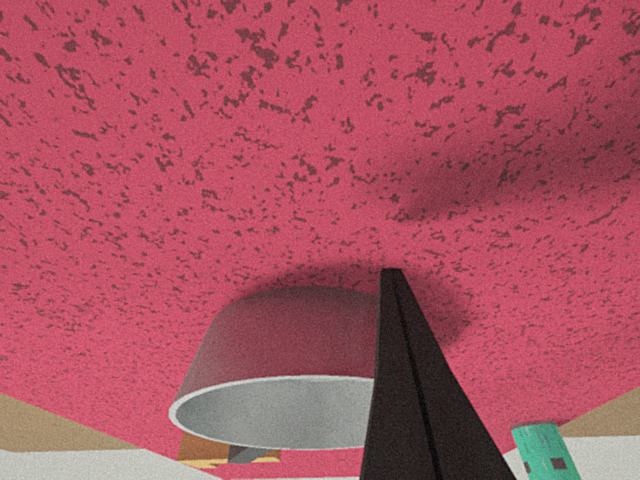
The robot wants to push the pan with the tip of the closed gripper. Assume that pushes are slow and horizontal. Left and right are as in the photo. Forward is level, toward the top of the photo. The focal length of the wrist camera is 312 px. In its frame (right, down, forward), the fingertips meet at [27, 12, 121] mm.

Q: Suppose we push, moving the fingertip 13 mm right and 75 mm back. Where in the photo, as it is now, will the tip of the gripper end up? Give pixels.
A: [391, 352]

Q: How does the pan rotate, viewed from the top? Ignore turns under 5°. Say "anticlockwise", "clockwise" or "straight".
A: clockwise
